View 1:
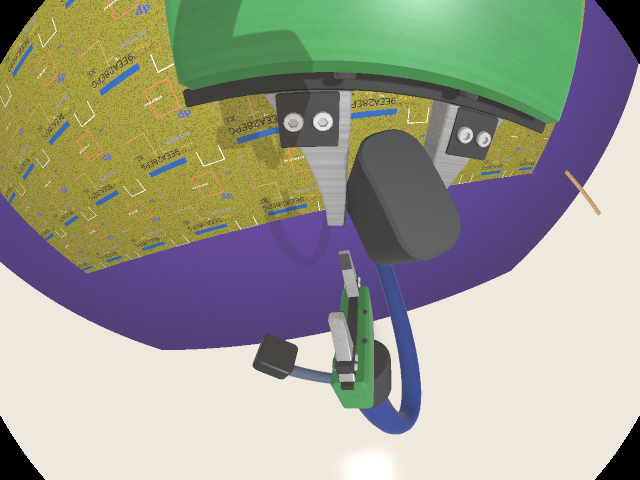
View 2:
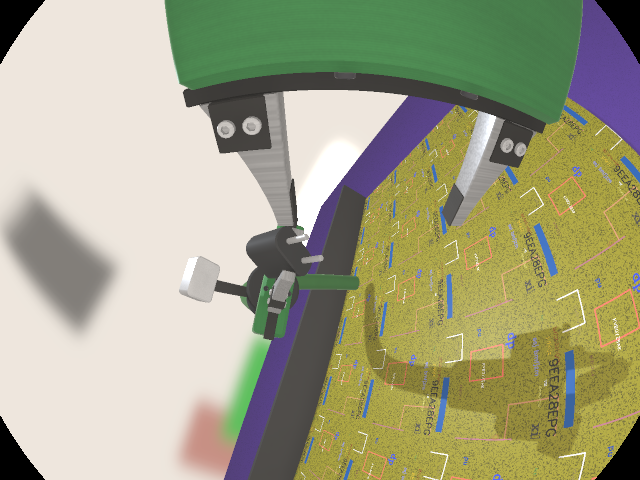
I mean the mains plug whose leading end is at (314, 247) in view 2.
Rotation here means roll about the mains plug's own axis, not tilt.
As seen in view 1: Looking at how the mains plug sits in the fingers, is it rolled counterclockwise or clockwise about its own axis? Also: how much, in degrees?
Counterclockwise, 23°

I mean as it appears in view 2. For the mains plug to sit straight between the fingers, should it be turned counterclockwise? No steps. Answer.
Yes
